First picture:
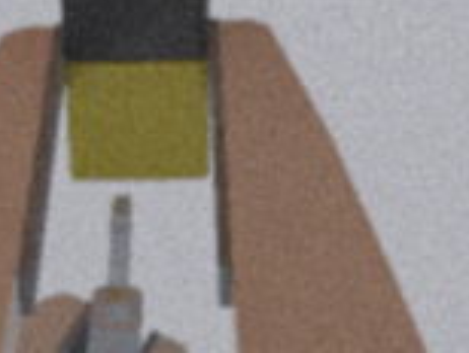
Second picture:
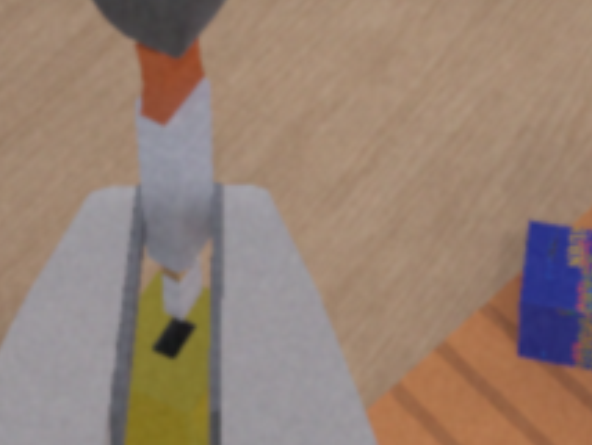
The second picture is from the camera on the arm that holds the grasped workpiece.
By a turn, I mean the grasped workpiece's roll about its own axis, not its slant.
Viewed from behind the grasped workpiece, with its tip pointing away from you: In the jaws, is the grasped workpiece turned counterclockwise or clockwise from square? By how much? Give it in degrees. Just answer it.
Clockwise, 31°

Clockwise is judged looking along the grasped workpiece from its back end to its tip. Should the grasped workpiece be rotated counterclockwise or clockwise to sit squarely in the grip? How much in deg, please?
Counterclockwise, 31°

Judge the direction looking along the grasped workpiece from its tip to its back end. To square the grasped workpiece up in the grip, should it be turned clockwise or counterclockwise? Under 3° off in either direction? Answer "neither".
Clockwise

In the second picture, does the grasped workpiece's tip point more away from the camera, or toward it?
Away
